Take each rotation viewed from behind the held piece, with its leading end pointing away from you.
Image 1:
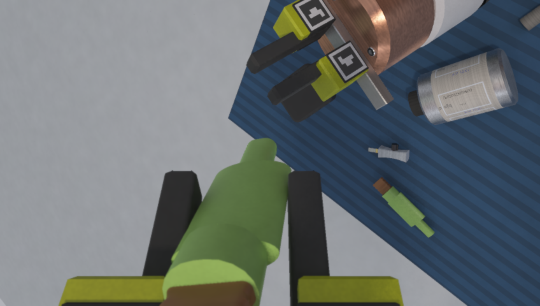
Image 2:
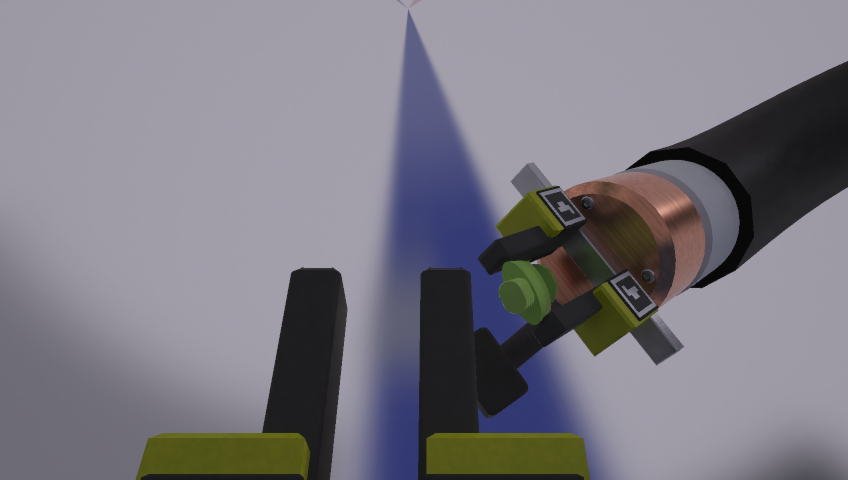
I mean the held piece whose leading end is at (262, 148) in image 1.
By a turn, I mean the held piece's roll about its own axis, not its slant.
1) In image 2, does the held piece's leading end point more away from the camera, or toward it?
toward

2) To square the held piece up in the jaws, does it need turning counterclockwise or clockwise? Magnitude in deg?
11° clockwise

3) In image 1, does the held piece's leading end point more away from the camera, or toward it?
away
